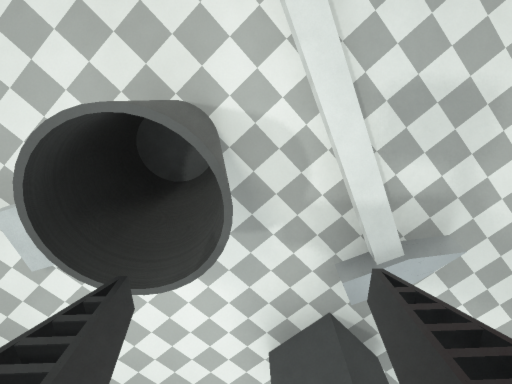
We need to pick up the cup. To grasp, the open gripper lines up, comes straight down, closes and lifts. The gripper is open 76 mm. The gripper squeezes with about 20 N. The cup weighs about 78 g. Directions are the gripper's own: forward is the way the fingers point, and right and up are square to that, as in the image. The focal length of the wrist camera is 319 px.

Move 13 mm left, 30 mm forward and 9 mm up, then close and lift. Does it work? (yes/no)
no

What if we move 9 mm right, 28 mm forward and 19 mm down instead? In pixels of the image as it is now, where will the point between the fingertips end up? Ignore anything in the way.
[271, 280]

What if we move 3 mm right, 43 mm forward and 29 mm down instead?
[257, 275]

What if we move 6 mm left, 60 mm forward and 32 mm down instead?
[239, 260]

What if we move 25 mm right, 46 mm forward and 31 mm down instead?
[302, 274]
